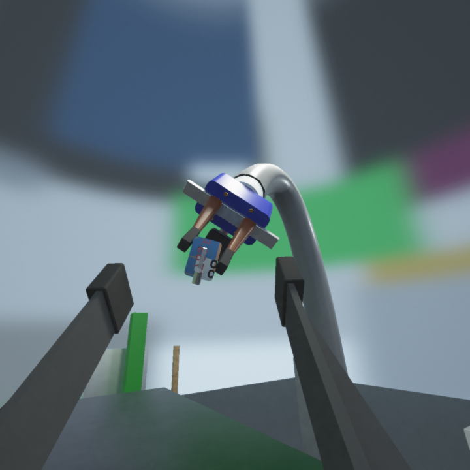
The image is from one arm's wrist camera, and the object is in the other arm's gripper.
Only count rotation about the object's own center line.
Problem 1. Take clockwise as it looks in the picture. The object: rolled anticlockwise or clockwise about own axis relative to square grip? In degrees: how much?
anticlockwise, 17°
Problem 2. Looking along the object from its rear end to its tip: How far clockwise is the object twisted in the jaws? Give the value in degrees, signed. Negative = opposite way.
17
